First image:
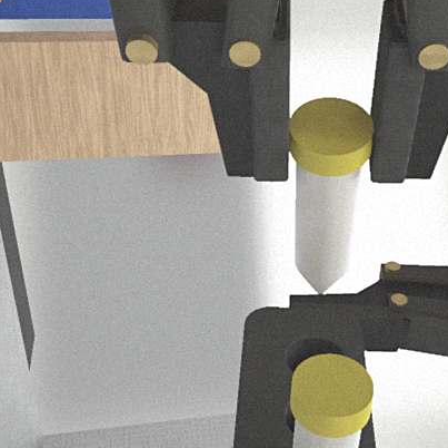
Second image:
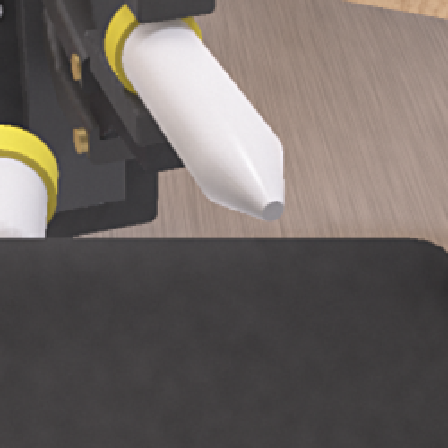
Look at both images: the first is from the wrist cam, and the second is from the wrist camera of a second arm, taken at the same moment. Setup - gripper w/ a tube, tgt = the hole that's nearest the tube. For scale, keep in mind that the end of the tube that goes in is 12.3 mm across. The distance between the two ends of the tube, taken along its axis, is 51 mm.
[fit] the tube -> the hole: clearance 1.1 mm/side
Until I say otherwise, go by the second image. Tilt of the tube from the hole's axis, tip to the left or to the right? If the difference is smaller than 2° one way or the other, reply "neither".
Right
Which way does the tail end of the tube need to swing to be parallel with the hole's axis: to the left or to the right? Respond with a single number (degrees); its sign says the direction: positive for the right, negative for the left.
17
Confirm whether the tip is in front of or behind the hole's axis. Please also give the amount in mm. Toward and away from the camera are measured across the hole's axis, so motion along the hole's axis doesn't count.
Behind, 1 mm
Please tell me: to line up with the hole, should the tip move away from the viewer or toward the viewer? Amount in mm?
Toward, 1 mm
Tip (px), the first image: (320, 288)
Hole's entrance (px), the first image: (315, 357)
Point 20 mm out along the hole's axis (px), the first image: (322, 293)
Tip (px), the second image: (273, 211)
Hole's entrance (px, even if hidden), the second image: (284, 317)
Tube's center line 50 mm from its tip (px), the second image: (150, 41)
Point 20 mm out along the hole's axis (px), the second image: (268, 212)
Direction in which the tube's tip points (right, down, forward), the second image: [0.30, 0.67, -0.68]
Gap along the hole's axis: 21 mm
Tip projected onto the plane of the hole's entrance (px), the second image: (290, 320)
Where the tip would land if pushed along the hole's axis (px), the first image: (313, 355)
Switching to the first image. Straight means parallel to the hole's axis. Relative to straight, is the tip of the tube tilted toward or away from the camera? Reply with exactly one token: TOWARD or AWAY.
AWAY
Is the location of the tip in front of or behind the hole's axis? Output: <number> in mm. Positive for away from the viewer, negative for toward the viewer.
1
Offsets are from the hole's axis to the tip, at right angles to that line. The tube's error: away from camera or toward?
Away from the camera.
